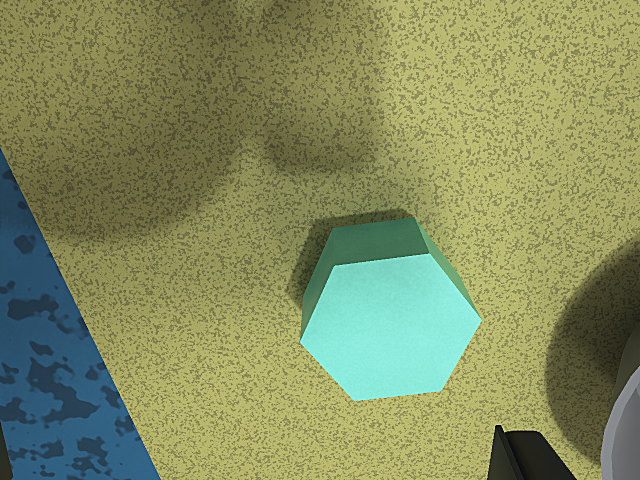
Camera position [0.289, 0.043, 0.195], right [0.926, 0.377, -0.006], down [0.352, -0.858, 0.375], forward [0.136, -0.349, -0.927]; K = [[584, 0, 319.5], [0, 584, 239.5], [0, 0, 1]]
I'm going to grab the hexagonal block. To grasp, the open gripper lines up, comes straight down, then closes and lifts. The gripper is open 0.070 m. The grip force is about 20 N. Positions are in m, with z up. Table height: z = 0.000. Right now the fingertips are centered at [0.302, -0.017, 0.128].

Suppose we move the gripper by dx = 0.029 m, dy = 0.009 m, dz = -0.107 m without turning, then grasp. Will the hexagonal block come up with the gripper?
No.
